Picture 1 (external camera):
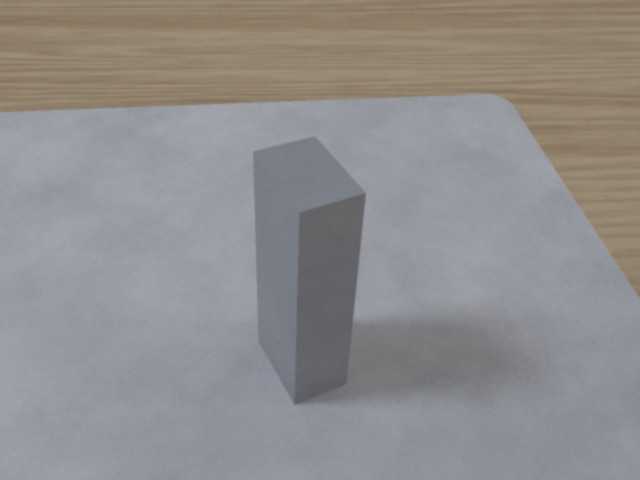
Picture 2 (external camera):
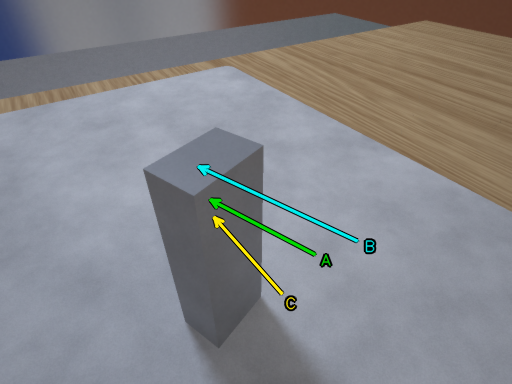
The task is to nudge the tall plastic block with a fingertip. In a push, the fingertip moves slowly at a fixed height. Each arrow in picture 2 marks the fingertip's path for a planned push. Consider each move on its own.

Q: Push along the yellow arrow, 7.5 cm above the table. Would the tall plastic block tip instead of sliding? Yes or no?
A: Yes

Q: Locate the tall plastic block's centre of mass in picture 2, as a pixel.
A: [217, 249]

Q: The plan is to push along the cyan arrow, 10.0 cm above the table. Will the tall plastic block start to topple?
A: Yes
